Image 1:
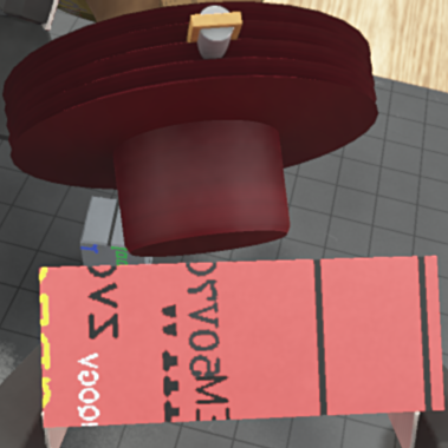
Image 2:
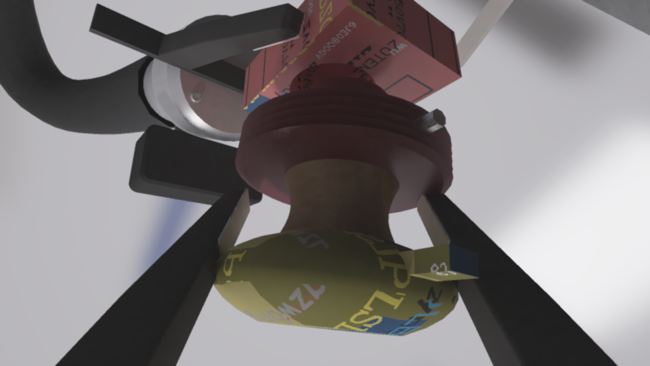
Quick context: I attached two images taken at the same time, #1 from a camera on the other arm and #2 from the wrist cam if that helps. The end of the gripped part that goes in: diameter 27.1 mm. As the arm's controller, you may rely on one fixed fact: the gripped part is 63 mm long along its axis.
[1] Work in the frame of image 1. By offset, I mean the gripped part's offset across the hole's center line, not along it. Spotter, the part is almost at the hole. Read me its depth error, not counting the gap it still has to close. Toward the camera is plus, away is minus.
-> -5.2 mm

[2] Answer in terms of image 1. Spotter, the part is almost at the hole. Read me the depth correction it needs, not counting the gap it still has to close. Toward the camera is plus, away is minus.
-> +5.2 mm

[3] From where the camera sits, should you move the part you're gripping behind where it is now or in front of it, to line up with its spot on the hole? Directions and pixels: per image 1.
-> In front

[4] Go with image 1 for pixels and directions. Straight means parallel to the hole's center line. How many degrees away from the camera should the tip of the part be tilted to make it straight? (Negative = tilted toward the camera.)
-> -2°

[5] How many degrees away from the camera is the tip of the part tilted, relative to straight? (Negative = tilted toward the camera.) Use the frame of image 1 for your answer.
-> 2°

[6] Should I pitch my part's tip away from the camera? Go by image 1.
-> No.

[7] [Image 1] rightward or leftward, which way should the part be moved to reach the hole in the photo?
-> leftward

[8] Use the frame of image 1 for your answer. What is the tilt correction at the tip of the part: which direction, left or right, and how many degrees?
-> Left, 5°
